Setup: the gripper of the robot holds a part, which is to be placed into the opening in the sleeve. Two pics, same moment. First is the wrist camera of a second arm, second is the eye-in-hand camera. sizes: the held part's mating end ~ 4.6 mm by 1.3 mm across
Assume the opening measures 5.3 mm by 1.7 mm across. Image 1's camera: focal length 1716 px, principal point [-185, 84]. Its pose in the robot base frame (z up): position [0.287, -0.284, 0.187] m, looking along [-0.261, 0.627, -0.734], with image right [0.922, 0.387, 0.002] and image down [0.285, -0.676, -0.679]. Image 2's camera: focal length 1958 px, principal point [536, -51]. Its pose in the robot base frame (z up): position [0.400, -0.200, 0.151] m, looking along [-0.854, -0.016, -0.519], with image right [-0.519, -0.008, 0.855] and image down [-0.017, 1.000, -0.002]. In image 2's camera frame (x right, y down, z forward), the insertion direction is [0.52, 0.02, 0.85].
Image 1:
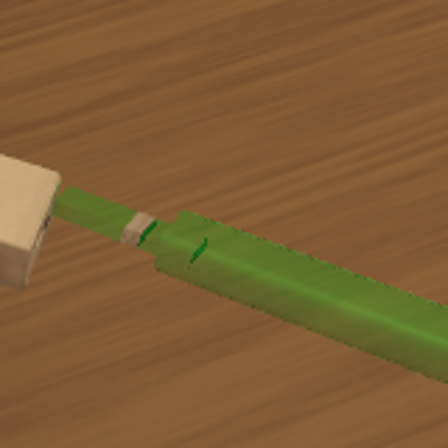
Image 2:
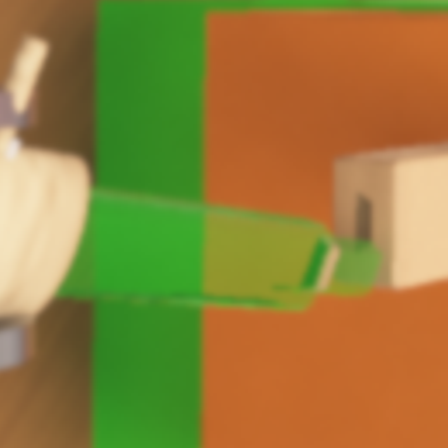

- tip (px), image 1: [61, 198]
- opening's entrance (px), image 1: [42, 232]
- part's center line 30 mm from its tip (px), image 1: [359, 311]
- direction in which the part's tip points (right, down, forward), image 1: [-0.83, -0.31, 0.46]
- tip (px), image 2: [370, 271]
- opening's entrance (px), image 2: [363, 222]
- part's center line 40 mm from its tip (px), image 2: [77, 241]
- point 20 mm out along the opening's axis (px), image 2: [203, 250]
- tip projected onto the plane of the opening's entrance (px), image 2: [374, 270]
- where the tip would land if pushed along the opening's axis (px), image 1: [55, 196]
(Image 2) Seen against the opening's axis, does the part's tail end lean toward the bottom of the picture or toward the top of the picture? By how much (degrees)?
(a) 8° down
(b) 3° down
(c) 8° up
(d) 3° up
c
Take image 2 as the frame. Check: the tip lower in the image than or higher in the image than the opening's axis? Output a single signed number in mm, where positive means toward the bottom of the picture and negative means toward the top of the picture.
4
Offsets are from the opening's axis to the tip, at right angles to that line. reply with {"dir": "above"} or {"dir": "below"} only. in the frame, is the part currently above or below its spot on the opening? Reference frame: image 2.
{"dir": "below"}
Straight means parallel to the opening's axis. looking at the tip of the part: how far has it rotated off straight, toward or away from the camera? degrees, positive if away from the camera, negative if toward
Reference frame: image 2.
+10°
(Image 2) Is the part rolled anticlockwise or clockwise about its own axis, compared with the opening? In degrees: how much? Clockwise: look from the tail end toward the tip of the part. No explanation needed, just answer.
clockwise, 16°
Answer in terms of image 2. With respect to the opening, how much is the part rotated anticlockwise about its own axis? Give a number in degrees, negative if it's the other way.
-16
